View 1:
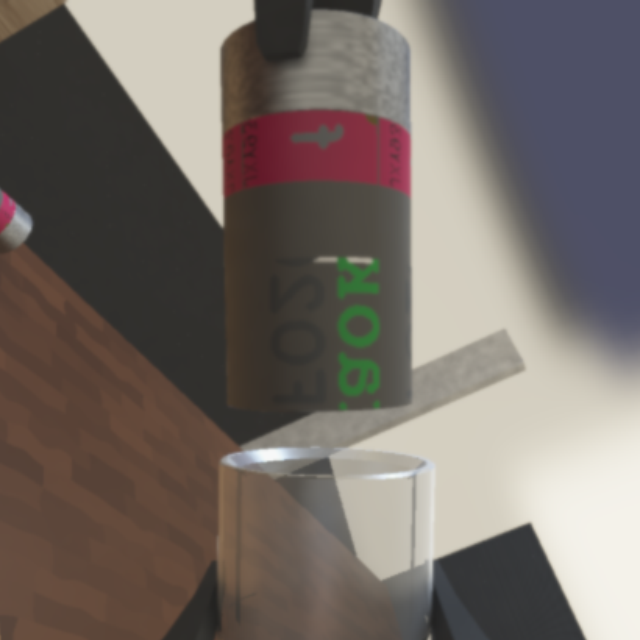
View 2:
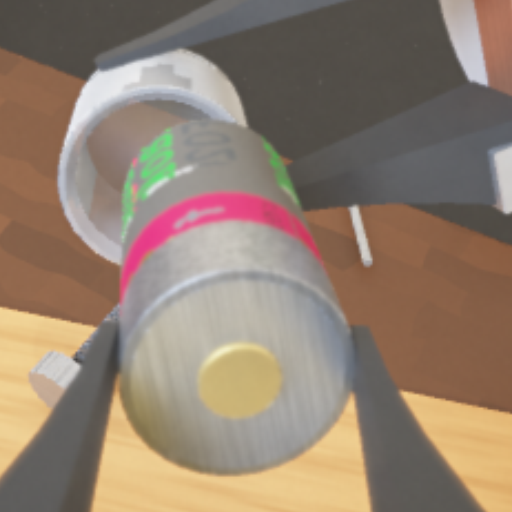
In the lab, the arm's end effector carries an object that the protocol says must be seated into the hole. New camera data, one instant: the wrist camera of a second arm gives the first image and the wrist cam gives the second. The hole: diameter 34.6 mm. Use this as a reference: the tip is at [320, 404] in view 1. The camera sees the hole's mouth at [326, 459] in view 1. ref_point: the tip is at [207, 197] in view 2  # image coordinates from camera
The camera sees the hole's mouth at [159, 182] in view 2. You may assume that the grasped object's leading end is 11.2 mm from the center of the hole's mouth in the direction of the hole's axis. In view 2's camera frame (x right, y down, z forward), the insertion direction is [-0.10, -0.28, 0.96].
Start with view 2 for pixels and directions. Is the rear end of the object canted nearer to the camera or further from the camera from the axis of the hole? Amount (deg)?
further, 1°
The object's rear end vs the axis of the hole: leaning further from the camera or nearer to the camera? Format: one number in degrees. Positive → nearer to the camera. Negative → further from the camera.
-1
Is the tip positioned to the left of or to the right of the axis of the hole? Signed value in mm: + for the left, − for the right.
-9.6
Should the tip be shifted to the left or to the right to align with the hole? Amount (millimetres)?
left, 9.6 mm
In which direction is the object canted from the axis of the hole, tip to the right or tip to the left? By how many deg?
left, 2°
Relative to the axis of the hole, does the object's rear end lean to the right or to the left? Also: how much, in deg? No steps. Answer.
right, 2°
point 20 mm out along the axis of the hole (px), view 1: [328, 356]
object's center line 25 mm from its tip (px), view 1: [318, 264]
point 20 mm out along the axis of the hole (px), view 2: [158, 221]
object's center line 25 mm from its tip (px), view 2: [217, 256]
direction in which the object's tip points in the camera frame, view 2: [-0.13, -0.30, 0.95]
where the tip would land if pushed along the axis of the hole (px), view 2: [204, 176]
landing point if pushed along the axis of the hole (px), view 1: [319, 466]
